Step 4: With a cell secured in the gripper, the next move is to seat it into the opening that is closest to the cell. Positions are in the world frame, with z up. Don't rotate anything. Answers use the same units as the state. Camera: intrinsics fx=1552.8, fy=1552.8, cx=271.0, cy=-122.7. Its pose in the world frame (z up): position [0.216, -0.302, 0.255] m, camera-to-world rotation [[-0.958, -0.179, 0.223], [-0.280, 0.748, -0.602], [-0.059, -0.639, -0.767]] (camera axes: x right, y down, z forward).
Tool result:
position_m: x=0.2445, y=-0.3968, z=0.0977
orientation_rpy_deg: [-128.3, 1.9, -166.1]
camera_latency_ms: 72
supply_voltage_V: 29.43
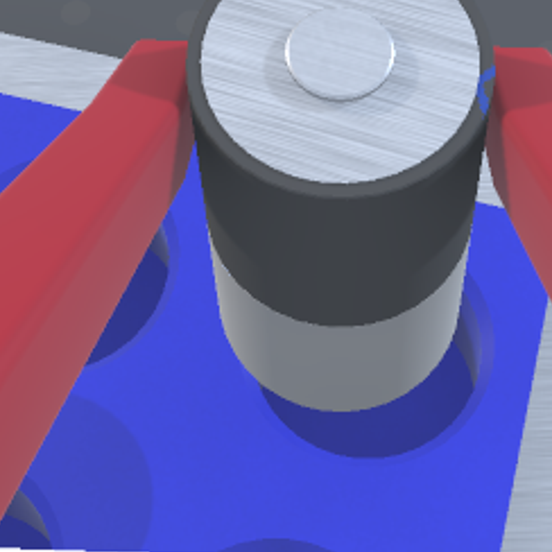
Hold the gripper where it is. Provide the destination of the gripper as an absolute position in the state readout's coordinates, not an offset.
x=0.2445, y=-0.3968, z=0.0977
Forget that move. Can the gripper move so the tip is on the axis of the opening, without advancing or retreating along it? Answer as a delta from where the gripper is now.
x=-0.0025, y=-0.0040, z=0.0000
